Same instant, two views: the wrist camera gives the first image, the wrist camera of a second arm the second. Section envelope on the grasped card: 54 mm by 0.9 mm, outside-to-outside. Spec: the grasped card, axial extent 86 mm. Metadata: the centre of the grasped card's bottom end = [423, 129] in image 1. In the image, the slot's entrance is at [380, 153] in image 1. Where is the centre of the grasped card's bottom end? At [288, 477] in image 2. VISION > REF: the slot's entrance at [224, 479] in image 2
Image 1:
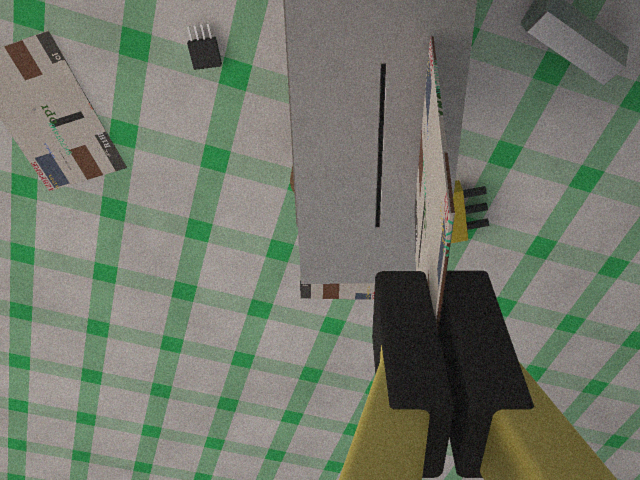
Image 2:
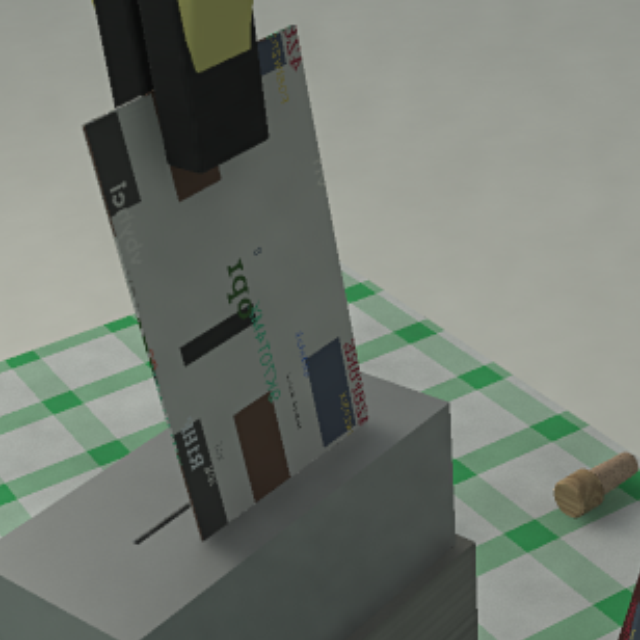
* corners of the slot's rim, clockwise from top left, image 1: [381, 67], [386, 67], [379, 225], [375, 225]
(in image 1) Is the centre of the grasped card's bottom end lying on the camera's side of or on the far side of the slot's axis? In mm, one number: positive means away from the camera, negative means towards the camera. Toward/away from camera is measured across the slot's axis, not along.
-4.5
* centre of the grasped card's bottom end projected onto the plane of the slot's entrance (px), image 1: [423, 128]
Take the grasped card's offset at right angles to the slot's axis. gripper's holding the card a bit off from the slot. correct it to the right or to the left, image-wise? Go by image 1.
to the left
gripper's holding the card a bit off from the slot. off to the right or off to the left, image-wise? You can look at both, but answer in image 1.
to the right
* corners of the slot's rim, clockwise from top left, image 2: [136, 539], [300, 423], [304, 424], [141, 541]
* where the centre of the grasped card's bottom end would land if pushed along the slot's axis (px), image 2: [289, 479]
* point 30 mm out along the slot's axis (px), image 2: [203, 358]
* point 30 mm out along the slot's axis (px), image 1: [388, 206]
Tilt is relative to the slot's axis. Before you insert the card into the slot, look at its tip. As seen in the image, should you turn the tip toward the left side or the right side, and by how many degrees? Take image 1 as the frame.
The left side, 6 degrees
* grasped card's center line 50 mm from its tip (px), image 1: [428, 225]
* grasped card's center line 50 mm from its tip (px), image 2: [238, 260]
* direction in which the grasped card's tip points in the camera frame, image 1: [0.11, -0.59, 0.80]
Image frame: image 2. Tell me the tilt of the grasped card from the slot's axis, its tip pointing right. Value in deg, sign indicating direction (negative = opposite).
4
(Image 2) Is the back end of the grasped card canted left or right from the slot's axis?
left
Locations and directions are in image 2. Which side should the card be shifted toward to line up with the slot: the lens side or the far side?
the far side
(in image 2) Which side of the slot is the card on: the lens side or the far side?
the lens side
